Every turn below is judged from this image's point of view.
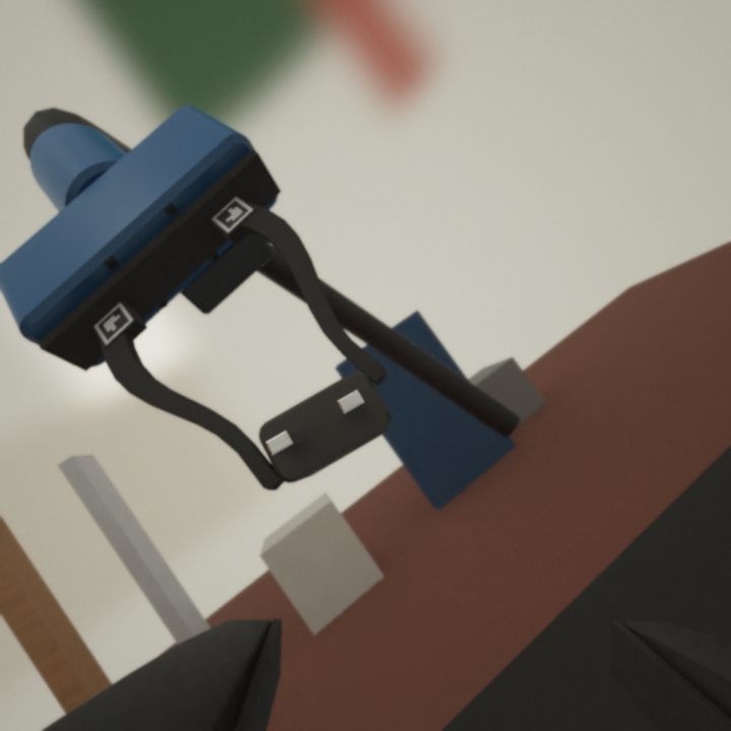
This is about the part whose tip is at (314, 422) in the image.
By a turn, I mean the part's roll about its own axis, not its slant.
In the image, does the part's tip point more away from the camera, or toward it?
Toward
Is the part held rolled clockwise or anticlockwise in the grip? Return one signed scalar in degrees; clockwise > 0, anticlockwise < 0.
15.8
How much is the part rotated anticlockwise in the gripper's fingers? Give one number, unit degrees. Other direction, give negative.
-15.8
